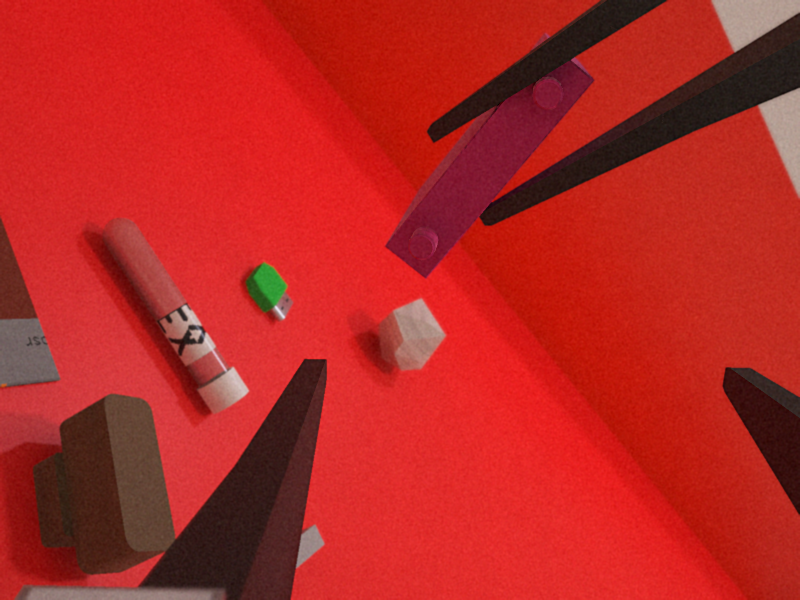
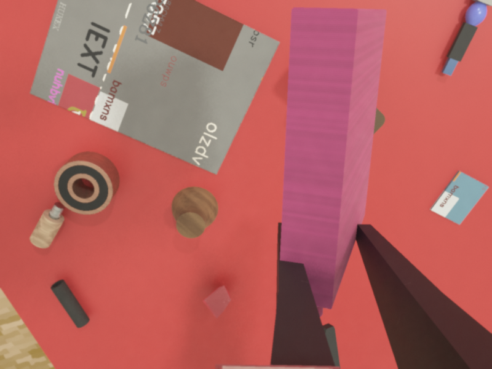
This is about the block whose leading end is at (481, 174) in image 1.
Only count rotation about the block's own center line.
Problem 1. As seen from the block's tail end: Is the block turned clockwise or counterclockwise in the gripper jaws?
clockwise
